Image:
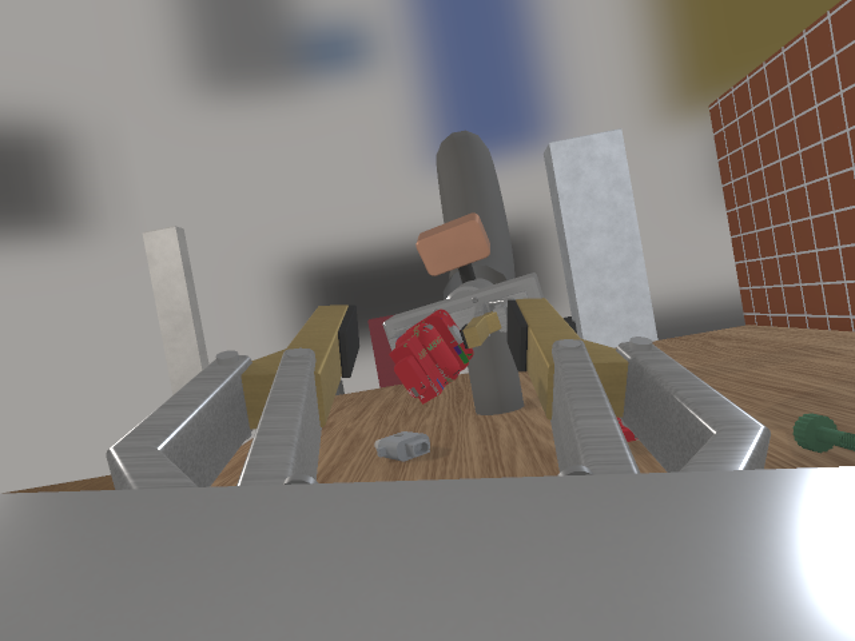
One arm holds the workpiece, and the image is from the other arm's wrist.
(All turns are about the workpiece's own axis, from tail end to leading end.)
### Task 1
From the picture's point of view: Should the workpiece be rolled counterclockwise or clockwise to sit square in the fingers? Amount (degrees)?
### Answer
15.7 degrees clockwise

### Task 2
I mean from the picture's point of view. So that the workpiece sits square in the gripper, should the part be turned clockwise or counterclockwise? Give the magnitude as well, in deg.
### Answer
15.7 degrees clockwise

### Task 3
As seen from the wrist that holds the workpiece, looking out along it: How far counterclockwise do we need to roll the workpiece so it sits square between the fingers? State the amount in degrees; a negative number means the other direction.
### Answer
+15.7
